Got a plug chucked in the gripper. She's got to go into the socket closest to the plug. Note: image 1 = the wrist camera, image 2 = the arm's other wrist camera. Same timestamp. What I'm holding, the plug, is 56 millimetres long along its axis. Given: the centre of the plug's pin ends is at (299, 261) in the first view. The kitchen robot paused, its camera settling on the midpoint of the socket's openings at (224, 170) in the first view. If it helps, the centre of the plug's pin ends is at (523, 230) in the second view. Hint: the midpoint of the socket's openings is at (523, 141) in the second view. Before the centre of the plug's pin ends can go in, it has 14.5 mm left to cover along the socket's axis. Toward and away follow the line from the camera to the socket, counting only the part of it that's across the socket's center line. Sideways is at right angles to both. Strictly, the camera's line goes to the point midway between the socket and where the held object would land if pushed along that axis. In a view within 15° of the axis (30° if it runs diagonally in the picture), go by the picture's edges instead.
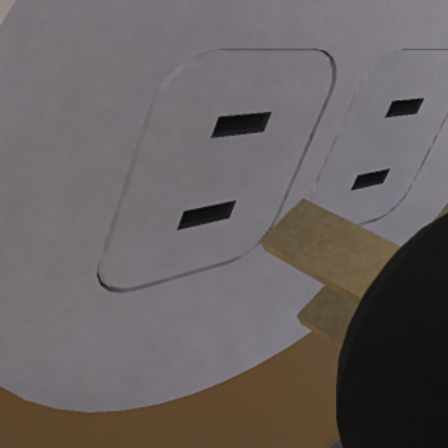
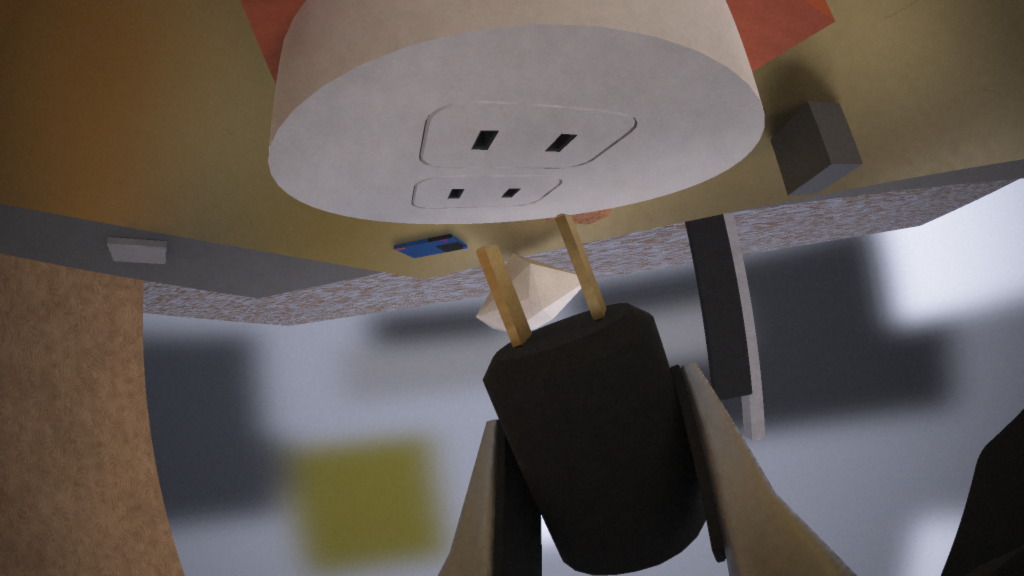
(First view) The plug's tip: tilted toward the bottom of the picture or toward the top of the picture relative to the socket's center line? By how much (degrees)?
down, 12 deg
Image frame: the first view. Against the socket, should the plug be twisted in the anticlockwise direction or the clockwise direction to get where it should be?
clockwise
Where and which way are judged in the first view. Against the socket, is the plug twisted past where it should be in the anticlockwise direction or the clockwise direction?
anticlockwise
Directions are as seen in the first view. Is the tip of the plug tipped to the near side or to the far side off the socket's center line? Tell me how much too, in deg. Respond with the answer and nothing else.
far side, 11 deg
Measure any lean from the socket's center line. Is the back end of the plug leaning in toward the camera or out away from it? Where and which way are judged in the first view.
toward
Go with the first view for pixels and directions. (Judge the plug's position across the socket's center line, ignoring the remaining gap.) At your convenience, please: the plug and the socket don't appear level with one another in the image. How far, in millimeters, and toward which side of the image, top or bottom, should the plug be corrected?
Toward the top, 1.2 mm
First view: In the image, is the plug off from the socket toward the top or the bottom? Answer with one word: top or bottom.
bottom
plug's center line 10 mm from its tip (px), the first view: (369, 301)
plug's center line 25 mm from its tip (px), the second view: (581, 383)
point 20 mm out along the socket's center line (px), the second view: (535, 266)
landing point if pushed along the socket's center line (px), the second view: (515, 140)
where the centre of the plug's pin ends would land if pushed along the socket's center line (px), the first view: (219, 181)
